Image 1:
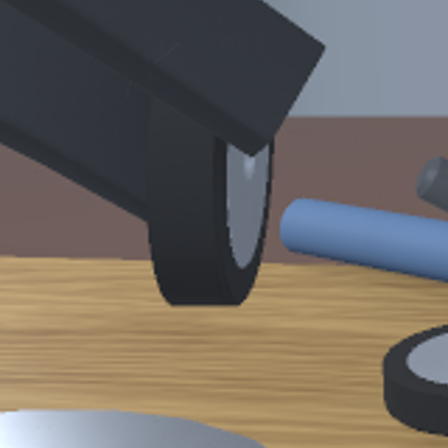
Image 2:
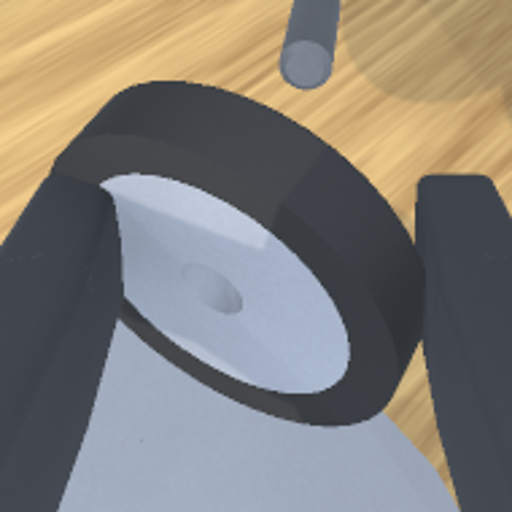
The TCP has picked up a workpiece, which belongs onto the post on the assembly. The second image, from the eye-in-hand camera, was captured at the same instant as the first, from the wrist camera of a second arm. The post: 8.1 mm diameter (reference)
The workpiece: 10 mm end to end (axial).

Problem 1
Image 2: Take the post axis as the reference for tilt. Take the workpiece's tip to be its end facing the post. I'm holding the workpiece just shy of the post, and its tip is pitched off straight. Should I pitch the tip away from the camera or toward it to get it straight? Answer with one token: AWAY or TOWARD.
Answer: AWAY
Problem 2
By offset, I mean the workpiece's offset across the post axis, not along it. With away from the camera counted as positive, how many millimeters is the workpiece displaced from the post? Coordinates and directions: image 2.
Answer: 9.8 mm
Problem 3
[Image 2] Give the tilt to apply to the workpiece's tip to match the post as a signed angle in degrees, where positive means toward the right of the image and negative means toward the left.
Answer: -20°
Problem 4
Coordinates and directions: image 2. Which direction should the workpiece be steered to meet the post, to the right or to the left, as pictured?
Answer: It should be steered to the right.
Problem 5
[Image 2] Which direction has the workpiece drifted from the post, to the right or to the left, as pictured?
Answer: It has drifted to the left.
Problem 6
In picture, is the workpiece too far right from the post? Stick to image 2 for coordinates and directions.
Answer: No
